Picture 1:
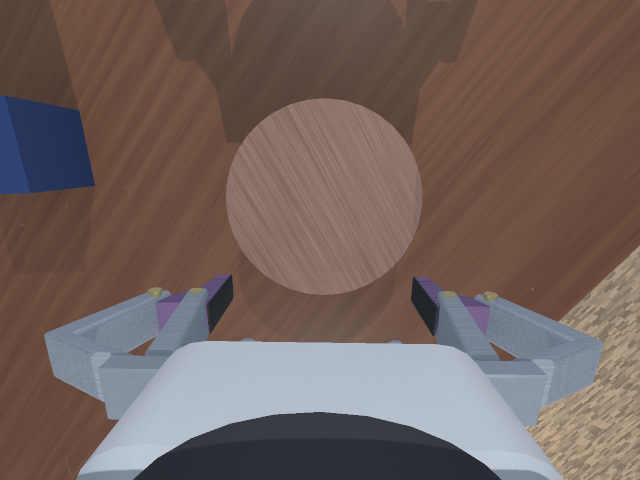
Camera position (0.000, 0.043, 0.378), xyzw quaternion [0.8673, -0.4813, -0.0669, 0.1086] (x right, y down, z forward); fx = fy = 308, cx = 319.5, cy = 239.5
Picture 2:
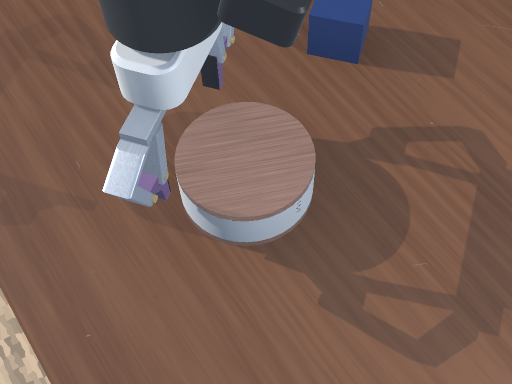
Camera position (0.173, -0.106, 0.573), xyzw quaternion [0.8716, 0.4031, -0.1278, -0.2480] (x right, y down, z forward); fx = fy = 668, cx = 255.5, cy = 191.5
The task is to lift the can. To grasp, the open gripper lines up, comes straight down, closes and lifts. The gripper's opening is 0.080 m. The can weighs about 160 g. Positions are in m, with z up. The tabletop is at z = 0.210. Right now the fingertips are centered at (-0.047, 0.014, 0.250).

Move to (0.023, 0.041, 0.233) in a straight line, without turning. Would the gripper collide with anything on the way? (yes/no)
yes
